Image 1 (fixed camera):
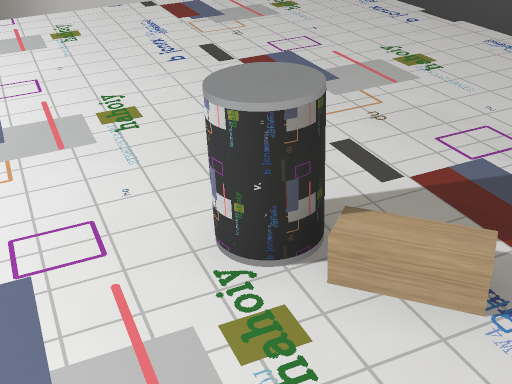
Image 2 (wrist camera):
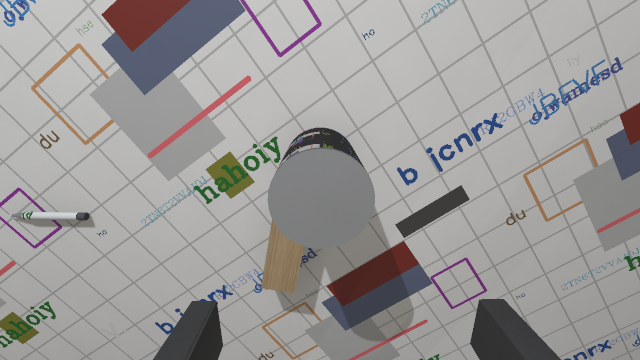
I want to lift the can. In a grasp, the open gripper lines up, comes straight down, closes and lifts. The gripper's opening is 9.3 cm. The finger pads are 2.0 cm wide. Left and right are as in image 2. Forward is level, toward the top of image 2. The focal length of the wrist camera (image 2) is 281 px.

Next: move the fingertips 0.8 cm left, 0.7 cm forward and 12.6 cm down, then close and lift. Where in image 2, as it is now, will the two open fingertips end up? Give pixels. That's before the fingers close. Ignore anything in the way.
(263, 189) and (381, 188)

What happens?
It's held firmly, and lifts cleanly.

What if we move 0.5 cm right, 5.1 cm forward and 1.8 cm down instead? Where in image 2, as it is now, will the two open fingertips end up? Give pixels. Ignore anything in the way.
(235, 176) and (486, 175)

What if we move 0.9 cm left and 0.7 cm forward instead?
(191, 307) and (451, 306)

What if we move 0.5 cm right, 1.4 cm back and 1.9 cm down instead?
(250, 315) and (457, 313)

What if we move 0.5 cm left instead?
(207, 323) and (461, 322)

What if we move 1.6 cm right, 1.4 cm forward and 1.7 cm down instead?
(268, 263) and (496, 261)

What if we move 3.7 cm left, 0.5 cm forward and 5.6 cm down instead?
(185, 235) and (354, 234)
